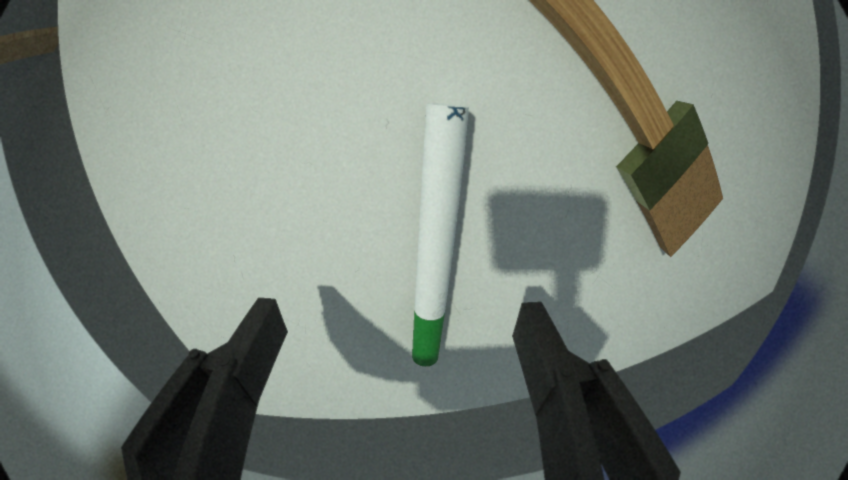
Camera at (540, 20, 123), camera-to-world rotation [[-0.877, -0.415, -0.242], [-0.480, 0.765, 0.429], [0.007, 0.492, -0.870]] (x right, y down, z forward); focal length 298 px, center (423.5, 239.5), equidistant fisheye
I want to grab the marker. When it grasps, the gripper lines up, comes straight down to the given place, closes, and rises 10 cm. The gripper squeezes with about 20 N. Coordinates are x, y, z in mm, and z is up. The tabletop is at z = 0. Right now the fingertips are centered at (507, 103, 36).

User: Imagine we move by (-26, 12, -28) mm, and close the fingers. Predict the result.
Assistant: It's held firmly, and lifts cleanly.

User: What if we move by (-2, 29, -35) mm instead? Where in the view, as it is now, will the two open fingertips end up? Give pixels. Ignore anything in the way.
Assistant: (297, 306) and (471, 311)

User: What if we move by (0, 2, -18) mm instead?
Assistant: (293, 294) and (504, 297)
